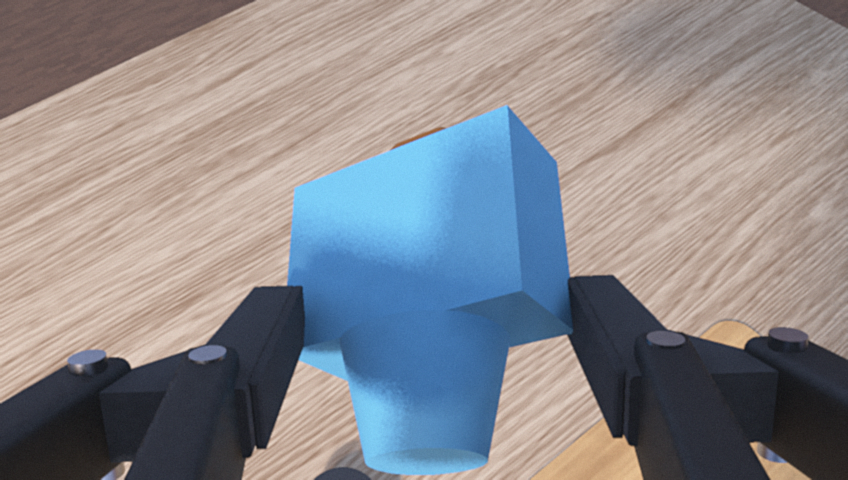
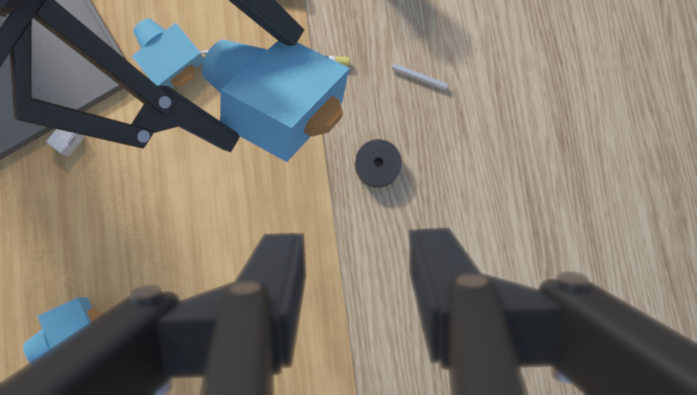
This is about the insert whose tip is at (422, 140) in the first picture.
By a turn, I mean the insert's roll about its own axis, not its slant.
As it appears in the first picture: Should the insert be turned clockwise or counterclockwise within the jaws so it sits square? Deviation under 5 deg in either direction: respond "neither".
clockwise

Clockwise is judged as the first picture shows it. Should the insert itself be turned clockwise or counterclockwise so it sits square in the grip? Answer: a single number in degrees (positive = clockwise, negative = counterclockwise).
31.1
